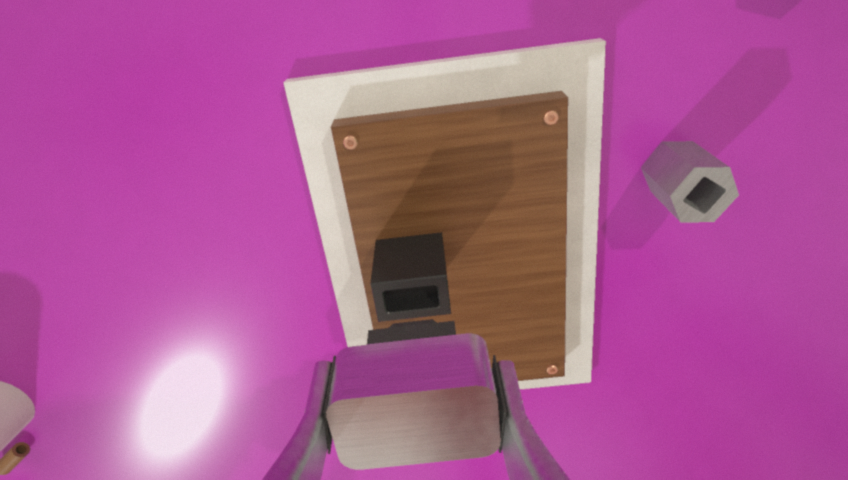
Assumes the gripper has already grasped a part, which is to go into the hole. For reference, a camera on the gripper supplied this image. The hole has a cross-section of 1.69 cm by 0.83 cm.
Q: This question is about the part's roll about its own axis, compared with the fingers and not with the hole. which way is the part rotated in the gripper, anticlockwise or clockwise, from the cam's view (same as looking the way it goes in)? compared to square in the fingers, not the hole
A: anticlockwise
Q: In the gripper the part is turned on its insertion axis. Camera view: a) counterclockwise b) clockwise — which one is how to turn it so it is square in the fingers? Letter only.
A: b
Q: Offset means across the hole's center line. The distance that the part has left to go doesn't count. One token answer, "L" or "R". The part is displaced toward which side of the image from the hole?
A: R
